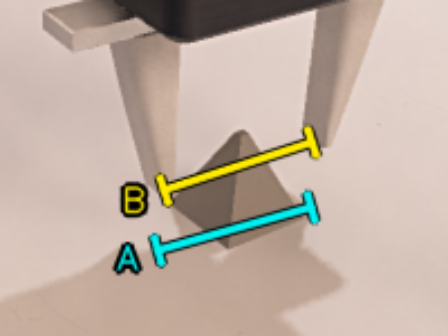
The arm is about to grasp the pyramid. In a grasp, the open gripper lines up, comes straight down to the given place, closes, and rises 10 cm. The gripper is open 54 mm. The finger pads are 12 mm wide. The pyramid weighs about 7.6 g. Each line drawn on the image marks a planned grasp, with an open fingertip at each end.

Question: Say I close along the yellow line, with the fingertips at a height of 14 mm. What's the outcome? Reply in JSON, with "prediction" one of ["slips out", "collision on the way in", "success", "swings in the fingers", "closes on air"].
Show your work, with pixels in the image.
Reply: Open fingertips: [164, 190] and [311, 142]
Way in: clear.
The fingers overlap it by 13 mm from their tips.
Width at the pads: 15 mm
Once gripped, the pads press on it about 25° from head-on.
Weight: about 7.6 g
Center of mass: [237, 189], 2 mm horizontally from the middle of where it's gripped
The pads can hold that.
Answer: {"prediction": "success"}
